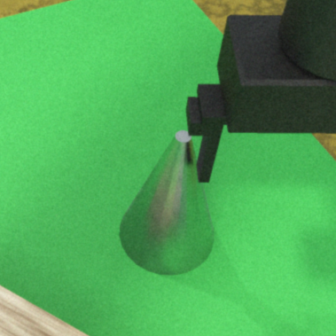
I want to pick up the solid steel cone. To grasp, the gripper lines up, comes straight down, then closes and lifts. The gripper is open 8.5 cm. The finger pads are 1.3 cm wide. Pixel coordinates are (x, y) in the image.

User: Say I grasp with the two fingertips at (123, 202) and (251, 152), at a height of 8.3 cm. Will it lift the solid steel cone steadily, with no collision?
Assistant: No
